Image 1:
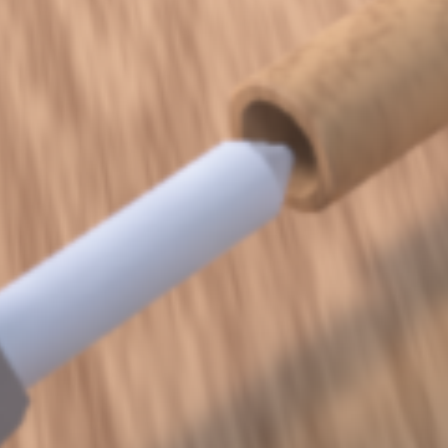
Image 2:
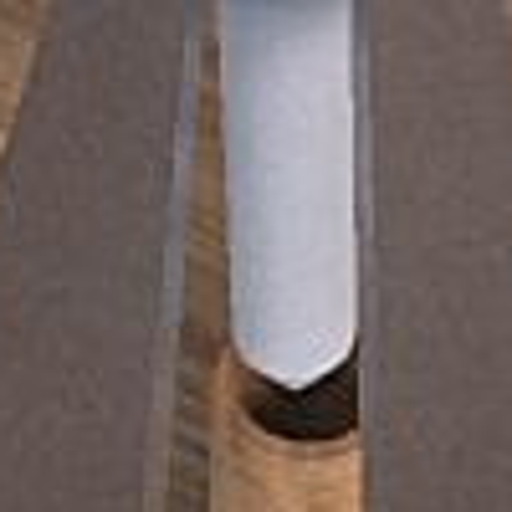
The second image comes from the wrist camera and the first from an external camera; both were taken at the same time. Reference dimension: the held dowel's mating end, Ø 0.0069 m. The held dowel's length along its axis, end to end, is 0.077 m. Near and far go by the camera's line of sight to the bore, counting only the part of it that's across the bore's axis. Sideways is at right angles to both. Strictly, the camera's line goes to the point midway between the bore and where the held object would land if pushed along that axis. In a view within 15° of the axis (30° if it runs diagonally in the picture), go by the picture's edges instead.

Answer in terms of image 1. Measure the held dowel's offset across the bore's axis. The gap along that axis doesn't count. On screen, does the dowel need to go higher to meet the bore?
Yes
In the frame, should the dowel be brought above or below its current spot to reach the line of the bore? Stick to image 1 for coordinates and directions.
Above
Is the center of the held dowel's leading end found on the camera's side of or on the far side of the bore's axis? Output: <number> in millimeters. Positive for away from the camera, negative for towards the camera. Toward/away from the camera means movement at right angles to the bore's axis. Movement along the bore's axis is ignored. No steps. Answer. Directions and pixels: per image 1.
-0.4
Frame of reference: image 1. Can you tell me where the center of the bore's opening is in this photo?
(279, 148)
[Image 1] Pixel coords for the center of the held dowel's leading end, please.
(285, 156)
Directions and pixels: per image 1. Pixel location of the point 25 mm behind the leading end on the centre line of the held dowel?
(48, 317)
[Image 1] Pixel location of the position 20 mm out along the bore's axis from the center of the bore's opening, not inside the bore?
(87, 275)
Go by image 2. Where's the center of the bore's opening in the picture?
(308, 384)
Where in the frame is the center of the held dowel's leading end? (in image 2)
(295, 377)
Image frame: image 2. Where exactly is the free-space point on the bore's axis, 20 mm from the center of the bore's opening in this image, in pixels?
(313, 143)
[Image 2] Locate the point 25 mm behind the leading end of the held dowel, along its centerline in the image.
(287, 71)
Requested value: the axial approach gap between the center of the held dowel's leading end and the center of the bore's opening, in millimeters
0.2 mm
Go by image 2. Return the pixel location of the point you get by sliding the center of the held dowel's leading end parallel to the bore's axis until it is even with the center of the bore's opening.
(295, 379)
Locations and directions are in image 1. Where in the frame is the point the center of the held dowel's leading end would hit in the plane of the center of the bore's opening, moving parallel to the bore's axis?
(287, 155)
